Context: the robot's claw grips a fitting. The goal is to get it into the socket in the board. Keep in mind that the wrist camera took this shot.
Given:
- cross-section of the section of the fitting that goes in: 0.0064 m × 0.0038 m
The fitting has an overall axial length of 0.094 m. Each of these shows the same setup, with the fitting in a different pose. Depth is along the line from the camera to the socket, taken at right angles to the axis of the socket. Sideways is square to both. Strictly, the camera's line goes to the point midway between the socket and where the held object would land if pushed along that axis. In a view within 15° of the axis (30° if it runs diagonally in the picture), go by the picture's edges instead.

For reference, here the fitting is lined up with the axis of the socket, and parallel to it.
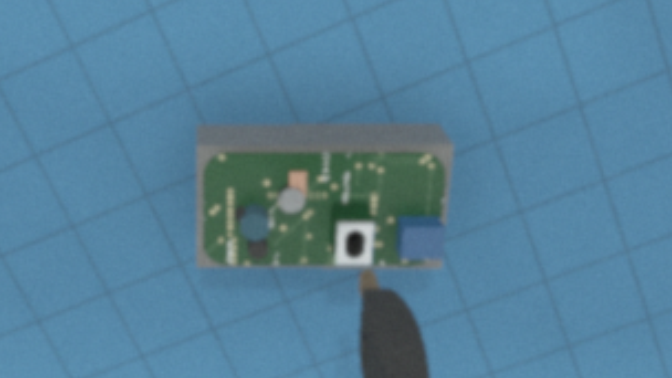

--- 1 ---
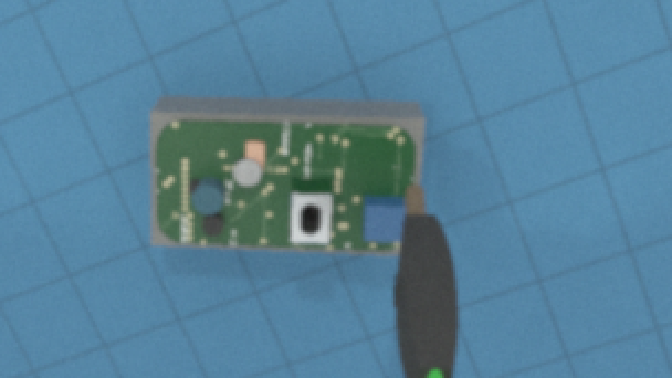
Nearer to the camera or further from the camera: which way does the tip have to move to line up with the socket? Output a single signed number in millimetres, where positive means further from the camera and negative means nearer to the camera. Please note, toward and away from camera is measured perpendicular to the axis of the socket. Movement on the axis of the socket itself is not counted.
5

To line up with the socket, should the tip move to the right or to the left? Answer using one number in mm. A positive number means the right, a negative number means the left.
-23

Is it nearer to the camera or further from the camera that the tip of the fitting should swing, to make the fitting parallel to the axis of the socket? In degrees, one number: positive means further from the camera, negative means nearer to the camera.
19

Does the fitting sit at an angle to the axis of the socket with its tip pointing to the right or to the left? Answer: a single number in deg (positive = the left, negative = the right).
-3

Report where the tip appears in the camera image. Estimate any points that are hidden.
[414, 196]

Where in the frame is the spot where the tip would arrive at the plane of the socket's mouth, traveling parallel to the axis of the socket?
[411, 185]

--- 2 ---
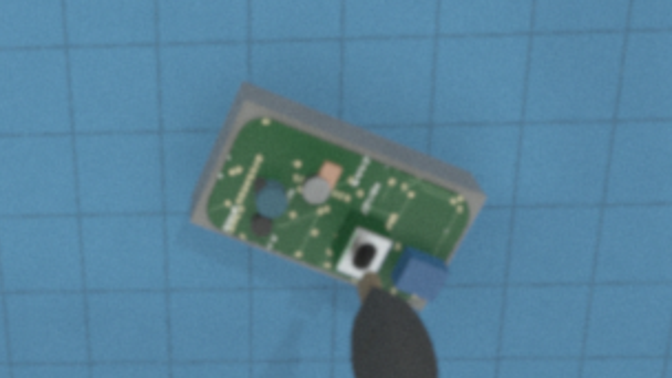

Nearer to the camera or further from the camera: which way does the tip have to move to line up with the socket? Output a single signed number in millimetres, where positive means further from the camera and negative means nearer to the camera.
-1

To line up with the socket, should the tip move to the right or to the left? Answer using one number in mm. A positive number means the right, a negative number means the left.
1

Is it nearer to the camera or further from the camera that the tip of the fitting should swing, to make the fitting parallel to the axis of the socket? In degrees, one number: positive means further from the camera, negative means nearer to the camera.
0

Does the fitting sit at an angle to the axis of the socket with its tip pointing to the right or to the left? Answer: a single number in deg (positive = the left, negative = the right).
0

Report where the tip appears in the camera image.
[367, 281]

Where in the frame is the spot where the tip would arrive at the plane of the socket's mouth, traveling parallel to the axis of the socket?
[361, 262]

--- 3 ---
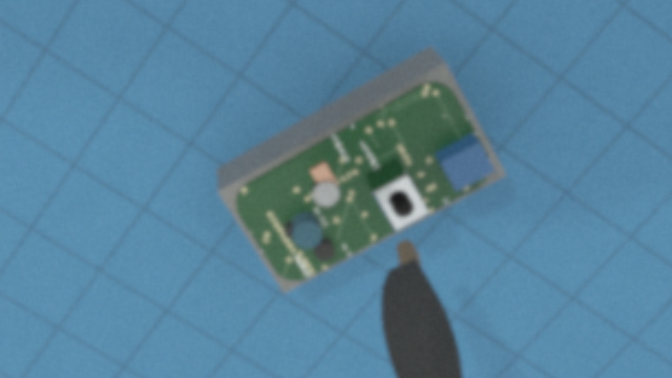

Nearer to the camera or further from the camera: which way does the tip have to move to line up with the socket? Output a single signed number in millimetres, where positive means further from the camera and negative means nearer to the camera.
-2

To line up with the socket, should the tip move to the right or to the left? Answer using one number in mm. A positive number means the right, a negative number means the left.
3

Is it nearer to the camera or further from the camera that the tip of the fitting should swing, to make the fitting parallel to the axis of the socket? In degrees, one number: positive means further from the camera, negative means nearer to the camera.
2

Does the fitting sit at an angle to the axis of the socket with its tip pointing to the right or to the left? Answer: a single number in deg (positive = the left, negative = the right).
-7

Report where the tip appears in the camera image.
[408, 251]

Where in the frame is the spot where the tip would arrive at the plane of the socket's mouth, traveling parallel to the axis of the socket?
[392, 214]

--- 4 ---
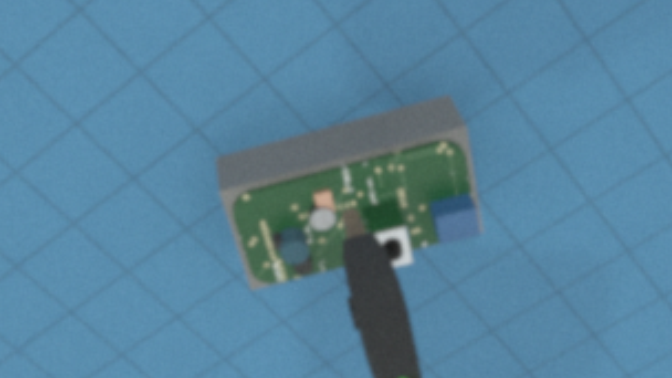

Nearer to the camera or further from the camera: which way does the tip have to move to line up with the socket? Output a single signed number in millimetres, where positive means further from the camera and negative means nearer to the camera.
30

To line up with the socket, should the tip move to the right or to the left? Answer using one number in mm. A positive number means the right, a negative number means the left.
7

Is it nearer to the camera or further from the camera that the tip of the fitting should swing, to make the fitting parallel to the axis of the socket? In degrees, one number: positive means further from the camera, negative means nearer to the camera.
0

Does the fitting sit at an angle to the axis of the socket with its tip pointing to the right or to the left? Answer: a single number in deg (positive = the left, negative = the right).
0

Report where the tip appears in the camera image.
[351, 219]

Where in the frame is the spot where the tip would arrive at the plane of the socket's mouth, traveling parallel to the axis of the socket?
[334, 162]

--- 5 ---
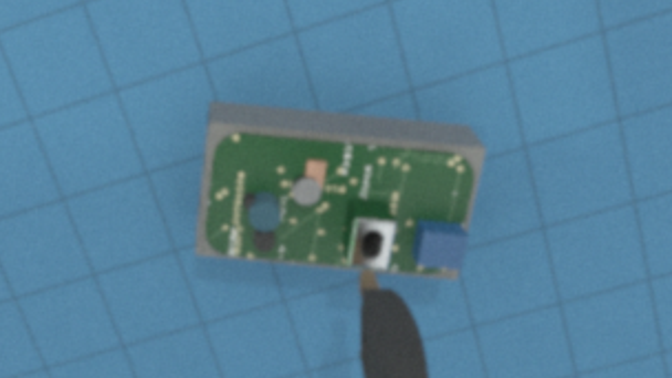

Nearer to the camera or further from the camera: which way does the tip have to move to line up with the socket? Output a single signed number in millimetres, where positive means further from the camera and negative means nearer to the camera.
-7

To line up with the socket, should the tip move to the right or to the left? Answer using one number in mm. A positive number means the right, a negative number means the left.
4

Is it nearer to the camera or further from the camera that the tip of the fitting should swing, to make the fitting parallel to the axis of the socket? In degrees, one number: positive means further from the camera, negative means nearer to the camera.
0

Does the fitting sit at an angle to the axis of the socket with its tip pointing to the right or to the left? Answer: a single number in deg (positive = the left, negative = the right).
0

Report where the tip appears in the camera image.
[367, 281]

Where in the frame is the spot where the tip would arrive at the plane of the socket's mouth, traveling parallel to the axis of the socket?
[365, 277]

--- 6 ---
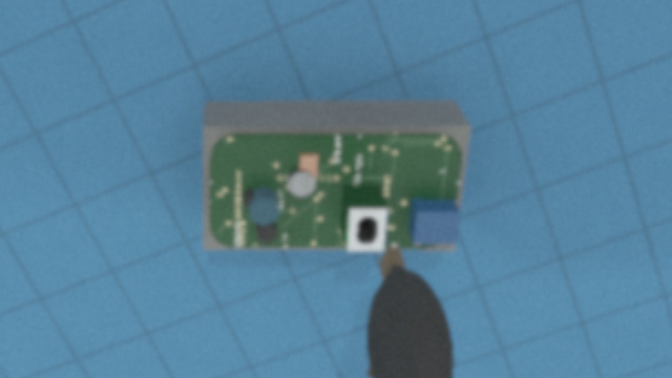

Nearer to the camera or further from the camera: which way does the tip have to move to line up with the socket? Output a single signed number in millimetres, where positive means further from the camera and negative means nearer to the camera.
0

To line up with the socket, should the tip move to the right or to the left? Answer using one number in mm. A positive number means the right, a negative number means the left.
-3

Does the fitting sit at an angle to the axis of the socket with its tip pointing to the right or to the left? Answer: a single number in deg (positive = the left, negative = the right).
-3

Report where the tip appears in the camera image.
[390, 257]

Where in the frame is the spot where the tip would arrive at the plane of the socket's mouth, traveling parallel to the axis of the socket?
[379, 225]
